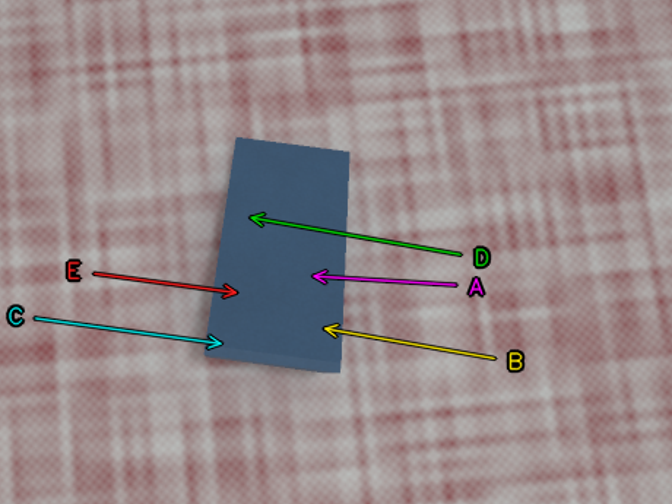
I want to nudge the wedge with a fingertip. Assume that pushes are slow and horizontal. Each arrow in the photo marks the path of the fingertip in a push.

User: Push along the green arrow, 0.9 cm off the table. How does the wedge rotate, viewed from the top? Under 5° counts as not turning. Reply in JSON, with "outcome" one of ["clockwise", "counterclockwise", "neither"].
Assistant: {"outcome": "counterclockwise"}
